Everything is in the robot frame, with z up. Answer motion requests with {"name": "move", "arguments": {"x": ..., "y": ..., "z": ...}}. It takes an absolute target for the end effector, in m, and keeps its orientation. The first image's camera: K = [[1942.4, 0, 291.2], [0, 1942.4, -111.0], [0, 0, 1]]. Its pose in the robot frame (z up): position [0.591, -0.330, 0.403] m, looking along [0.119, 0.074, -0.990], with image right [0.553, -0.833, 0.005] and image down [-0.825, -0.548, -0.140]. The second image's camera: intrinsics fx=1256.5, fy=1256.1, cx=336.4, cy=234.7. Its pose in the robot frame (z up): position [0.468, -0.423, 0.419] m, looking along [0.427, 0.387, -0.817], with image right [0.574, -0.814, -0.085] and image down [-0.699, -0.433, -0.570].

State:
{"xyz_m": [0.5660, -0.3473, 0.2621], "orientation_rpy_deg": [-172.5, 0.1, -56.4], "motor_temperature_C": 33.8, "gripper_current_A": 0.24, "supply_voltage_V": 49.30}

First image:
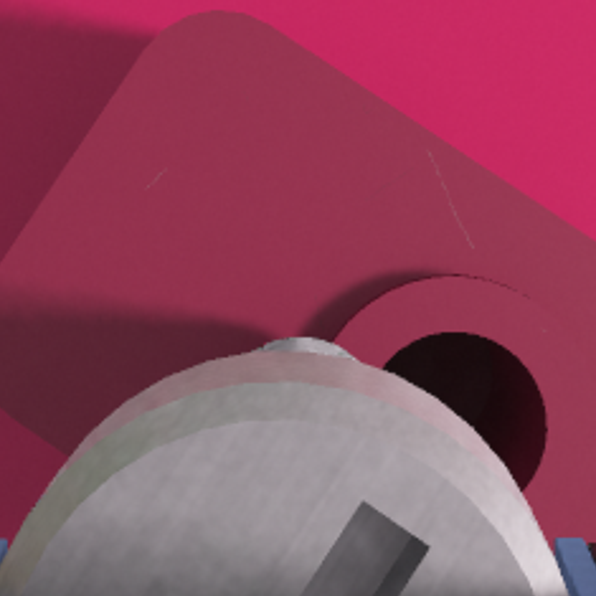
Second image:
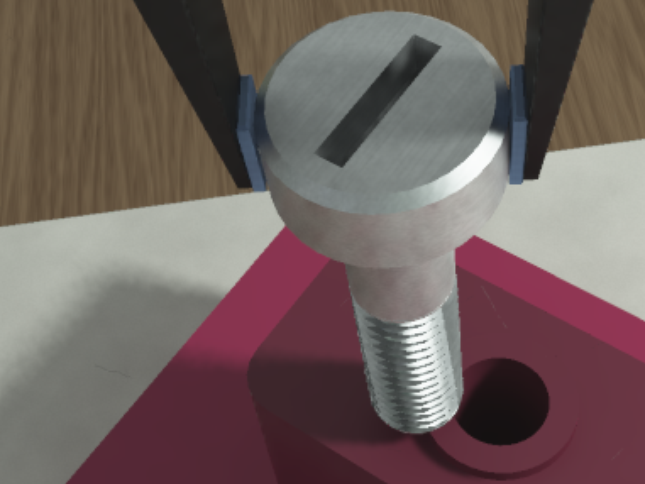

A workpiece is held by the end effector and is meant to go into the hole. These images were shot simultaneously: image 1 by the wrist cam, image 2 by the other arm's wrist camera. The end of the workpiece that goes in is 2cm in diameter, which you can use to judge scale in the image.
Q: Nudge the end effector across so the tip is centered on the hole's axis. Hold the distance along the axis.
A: {"name": "move", "arguments": {"x": 0.5752, "y": -0.3623, "z": 0.2621}}

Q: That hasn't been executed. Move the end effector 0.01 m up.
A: {"name": "move", "arguments": {"x": 0.5660, "y": -0.3473, "z": 0.2721}}
